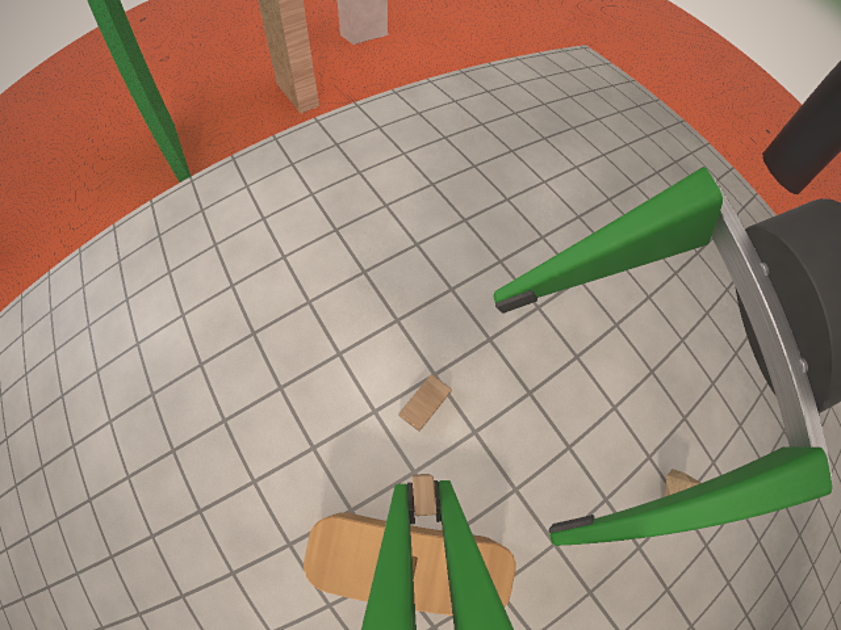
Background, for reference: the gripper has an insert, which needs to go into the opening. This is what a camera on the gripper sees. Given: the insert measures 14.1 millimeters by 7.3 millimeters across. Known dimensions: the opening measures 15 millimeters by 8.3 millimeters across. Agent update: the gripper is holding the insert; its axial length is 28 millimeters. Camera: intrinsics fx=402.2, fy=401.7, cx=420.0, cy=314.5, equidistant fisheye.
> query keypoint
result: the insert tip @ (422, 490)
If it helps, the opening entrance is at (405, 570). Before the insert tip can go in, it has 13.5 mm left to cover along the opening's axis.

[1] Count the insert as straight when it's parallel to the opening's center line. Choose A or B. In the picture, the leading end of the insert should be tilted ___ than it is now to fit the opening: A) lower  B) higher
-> A
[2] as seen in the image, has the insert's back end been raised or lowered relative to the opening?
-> it's been lowered.
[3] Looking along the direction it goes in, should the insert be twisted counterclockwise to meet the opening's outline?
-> No.
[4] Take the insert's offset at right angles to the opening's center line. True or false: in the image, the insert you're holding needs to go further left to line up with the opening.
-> True
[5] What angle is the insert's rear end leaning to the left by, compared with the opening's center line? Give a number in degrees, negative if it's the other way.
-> 1
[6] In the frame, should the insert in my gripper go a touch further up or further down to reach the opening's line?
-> down
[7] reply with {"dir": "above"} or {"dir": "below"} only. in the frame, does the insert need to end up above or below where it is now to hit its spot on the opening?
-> {"dir": "below"}
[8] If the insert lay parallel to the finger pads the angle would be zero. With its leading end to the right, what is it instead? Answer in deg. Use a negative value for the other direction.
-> -1
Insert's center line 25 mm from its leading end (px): (424, 495)
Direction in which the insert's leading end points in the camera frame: [-0.02, 0.36, 0.93]
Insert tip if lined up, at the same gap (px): (405, 577)
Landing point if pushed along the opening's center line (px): (420, 490)
